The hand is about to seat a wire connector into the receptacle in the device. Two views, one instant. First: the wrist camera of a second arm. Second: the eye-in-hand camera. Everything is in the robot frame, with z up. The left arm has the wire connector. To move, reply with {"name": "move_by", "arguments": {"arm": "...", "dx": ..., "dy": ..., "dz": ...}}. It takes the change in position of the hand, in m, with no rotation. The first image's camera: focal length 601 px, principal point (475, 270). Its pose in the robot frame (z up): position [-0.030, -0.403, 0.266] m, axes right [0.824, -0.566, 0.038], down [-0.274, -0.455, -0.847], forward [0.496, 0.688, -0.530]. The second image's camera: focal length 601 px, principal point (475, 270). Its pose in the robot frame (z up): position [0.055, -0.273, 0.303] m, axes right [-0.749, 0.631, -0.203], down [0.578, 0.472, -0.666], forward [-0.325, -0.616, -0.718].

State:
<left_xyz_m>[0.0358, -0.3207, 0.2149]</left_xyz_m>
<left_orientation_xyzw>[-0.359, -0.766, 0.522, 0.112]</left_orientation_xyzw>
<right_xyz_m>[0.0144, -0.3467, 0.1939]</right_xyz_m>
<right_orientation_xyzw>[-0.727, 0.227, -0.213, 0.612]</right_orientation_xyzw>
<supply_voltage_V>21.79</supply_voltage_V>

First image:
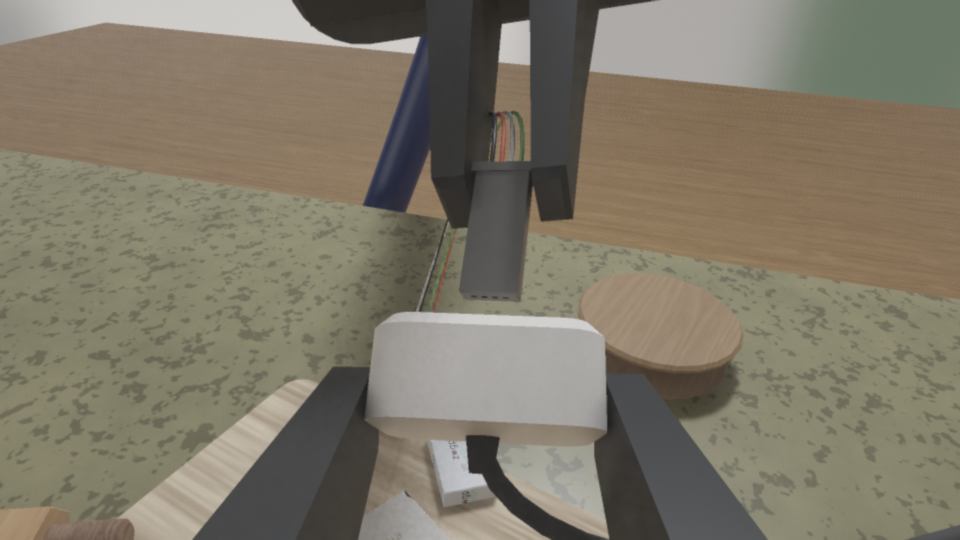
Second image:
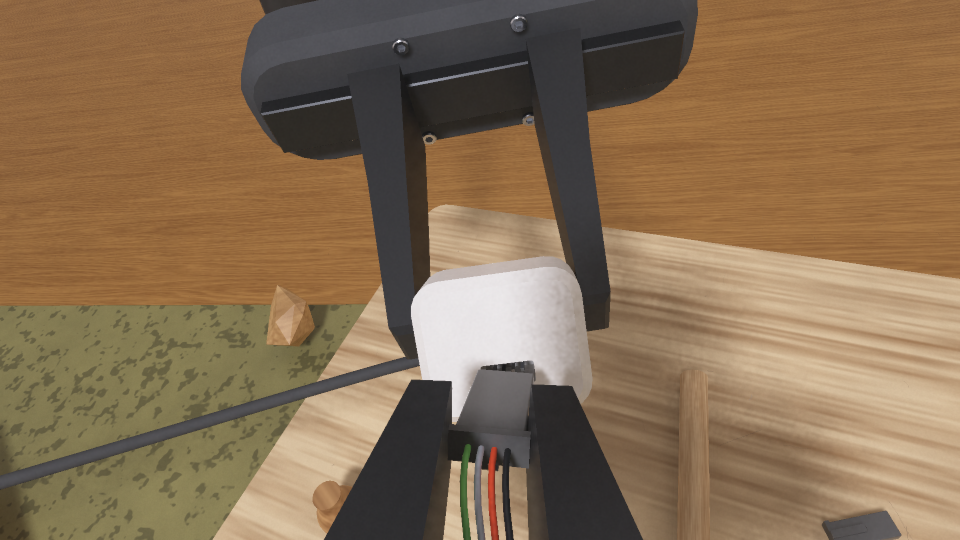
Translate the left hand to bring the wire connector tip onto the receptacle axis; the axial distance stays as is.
{"name": "move_by", "arguments": {"arm": "left", "dx": 0.0005, "dy": 0.0008, "dz": -0.0013}}
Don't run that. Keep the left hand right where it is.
{"name": "move_by", "arguments": {"arm": "left", "dx": 0.0000, "dy": 0.0000, "dz": 0.0000}}
